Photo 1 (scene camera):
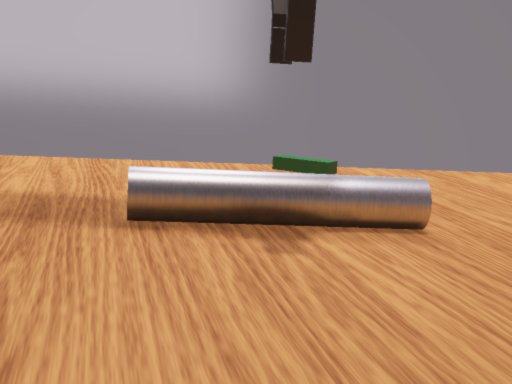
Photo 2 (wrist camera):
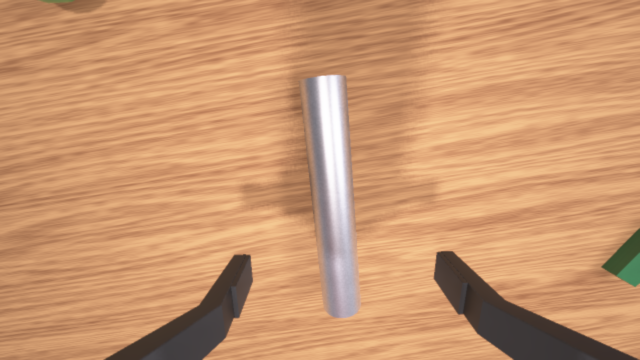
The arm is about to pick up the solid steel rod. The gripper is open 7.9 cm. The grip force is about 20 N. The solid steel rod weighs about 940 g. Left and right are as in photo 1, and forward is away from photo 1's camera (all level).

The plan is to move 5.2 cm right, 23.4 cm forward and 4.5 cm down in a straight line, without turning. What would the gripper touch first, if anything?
Nothing
